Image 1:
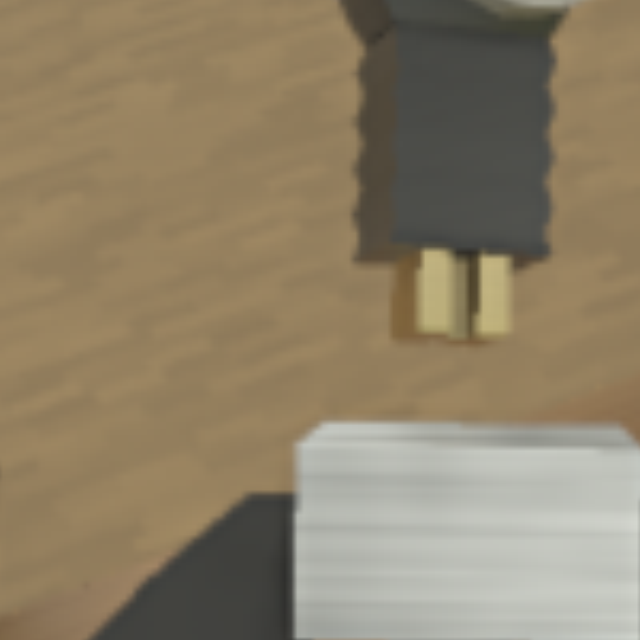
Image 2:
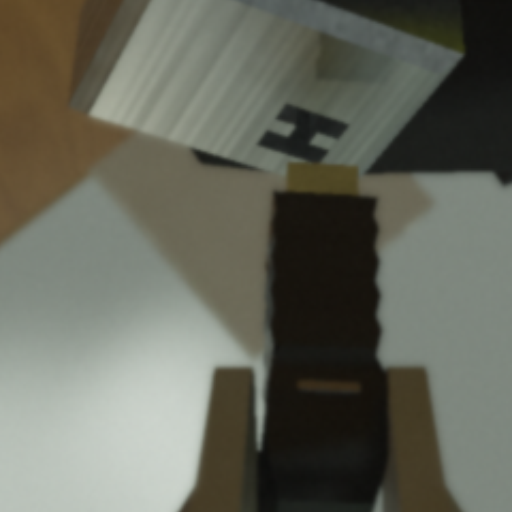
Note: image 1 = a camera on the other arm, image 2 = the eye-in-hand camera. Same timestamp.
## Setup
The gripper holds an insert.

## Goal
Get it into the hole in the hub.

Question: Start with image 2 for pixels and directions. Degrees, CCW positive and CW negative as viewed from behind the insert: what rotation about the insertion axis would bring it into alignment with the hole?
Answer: -21°
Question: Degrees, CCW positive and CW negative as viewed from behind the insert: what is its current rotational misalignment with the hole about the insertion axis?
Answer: 21°
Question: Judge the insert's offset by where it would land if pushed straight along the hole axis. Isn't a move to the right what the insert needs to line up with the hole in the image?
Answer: No
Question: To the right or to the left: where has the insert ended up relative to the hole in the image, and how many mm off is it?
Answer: To the right, 2 mm
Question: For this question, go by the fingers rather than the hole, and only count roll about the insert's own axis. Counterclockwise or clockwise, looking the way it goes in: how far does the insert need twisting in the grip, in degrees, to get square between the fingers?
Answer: counterclockwise, 5 degrees
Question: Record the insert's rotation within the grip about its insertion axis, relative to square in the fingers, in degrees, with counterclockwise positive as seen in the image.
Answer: -5°
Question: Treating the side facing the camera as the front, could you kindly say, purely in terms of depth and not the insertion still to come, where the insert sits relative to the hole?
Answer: In front of it
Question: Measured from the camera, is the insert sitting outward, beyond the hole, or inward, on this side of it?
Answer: Inward
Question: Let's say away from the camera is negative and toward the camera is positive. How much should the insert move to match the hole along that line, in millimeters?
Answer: -1 mm
